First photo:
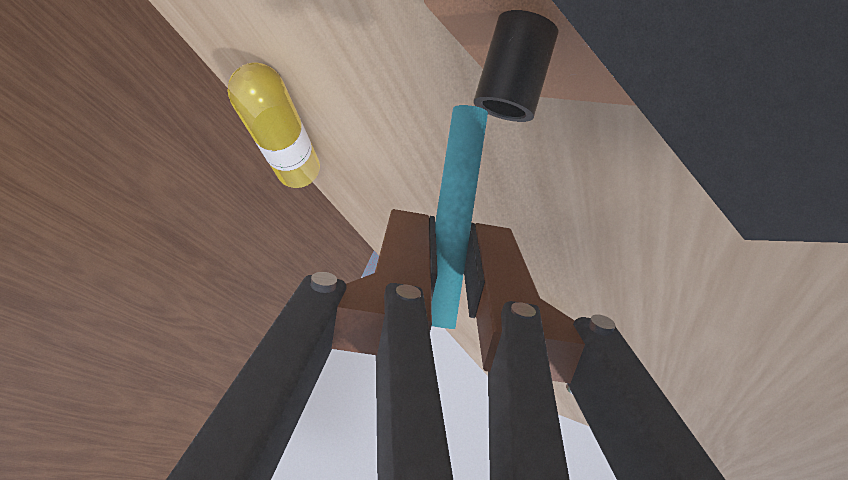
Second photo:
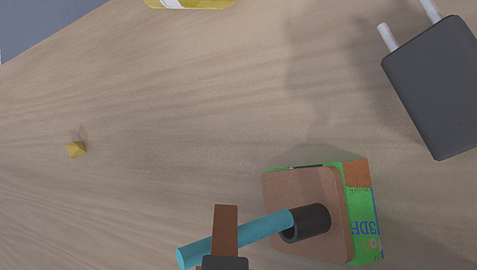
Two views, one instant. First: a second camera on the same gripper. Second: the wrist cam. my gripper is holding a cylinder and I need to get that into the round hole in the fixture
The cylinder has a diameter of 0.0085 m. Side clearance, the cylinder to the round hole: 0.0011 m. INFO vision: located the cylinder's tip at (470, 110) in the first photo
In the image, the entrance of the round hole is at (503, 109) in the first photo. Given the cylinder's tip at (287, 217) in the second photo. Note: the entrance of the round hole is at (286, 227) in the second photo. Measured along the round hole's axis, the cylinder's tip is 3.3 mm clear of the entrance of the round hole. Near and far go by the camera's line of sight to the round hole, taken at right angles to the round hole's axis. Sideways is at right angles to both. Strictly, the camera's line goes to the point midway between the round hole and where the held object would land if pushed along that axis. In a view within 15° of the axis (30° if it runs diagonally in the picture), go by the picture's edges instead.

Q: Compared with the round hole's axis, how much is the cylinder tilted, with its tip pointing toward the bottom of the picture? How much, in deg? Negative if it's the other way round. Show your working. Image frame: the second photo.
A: Tip at (287, 217)
50 mm back along its center line: (184, 258)
If it were straight, that would be at (185, 244)
The difference has a component of 12.7 px toward the bottom of the picture
At about 2.77 px/mm, that's 12.7 / 2.77 = 4.6 mm
Its tail end leans asin(4.6 / 50) = 5° that way, so its tip points toward the top of the picture
Answer: -5

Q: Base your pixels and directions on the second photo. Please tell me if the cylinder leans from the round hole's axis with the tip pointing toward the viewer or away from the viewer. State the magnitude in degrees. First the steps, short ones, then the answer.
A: If it were straight, the cylinder would be seen about 52° from end-on
It's seen about 57° from end-on
Its tail end leans 57 - 52 = 5° away from the viewer, so its tip points toward the viewer
Answer: toward, 5°

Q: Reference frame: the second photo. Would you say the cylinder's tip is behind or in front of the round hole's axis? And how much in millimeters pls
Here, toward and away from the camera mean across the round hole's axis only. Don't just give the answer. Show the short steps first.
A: The second photo: tip at (287, 217), round hole at (286, 227)
The first photo: tip at (470, 110), round hole at (503, 109)
Let g be the gap along the axis, d the offset away from the second photo's camera, and s the offset downward in the second photo
s ≈ -3.9 mm
In the second photo it looks -1.7 mm out along the axis: 0.79 g + 0.61 d + 0.01 s = -1.7
In the first photo it looks -7.5 mm across the axis (right is positive): 0.66 d + 0.75 s = -7.5
Solving: g = 3.2 mm, d = -6.9 mm
Answer: in front, 6.9 mm
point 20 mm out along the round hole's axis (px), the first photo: (480, 187)
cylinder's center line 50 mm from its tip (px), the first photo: (438, 318)
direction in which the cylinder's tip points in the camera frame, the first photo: [0.15, -0.99, 0.07]
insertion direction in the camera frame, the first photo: [0.29, -0.96, 0.08]
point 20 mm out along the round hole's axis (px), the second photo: (251, 237)
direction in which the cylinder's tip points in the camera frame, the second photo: [0.85, -0.19, 0.48]
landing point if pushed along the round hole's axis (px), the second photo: (293, 216)
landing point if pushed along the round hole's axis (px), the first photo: (474, 98)

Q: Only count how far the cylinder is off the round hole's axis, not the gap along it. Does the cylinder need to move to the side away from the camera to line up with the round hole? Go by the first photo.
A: Yes

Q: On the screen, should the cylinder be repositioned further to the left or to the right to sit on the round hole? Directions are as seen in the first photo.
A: It should be repositioned further to the right.

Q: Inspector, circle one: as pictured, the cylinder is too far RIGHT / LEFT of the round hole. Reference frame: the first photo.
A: Left
